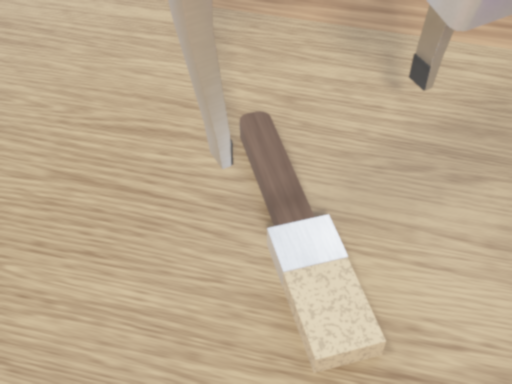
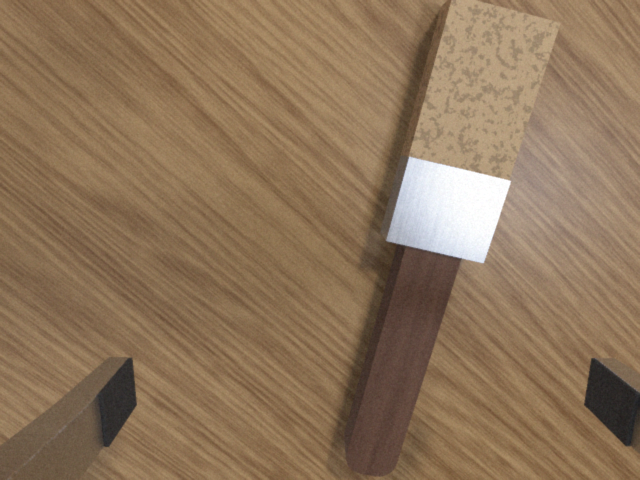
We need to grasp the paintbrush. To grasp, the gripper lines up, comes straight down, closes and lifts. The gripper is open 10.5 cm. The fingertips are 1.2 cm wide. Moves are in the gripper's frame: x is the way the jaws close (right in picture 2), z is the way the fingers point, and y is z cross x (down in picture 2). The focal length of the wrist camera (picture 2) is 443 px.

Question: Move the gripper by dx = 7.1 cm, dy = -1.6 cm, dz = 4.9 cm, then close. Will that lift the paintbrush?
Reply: No.
